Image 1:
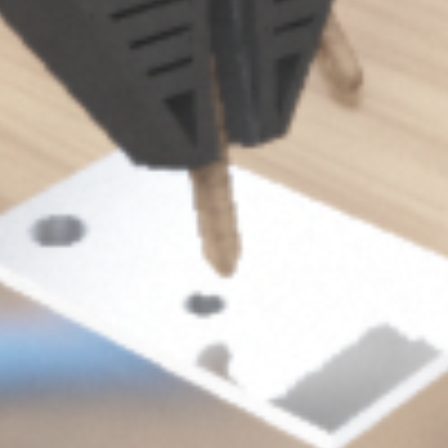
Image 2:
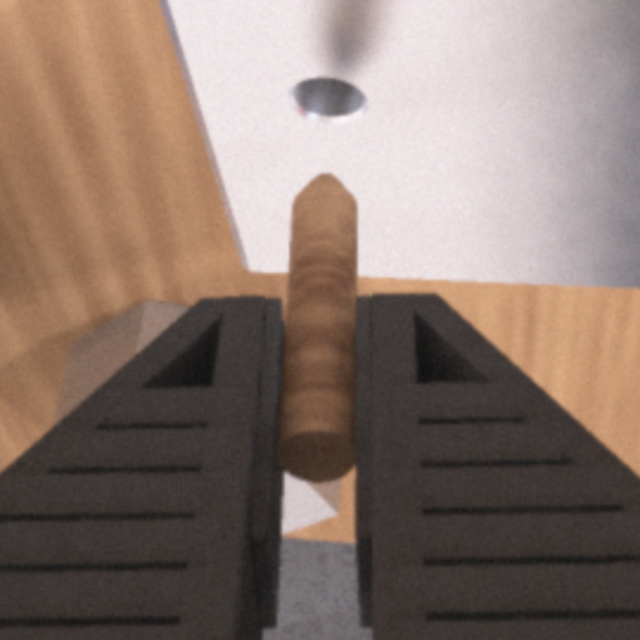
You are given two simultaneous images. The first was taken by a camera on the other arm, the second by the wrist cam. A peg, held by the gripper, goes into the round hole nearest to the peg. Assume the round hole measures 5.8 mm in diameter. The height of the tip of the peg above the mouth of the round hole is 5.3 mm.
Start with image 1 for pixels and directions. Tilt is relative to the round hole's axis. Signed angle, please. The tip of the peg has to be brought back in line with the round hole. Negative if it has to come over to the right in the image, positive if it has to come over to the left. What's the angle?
8°

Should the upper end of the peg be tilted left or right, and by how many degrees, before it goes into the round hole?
Right, 8 degrees

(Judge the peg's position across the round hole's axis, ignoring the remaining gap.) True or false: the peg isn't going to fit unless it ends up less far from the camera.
False

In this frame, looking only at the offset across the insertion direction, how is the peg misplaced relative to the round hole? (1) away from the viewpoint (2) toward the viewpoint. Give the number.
2

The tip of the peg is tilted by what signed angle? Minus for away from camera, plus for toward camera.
+17°

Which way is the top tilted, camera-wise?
Away from the camera.

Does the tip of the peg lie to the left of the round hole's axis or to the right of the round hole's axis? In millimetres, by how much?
2.8 mm right

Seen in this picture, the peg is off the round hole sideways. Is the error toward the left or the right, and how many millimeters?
Toward the right, 2.8 mm
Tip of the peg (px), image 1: [226, 278]
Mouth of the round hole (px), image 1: [205, 302]
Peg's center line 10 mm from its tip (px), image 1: [214, 200]
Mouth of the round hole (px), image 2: [327, 100]
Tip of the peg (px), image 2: [325, 182]
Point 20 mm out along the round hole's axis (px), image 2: [297, 326]
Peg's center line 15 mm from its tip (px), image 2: [321, 318]
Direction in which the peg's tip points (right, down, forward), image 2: [0.01, -0.55, 0.84]
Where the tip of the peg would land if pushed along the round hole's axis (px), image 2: [333, 126]
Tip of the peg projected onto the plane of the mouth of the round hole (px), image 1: [227, 313]
